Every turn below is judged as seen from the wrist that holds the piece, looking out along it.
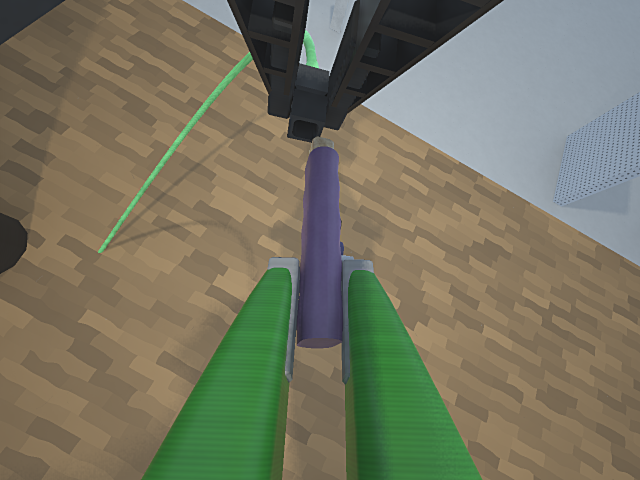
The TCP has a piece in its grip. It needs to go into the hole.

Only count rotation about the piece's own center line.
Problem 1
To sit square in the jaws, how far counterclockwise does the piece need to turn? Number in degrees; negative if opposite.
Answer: 14
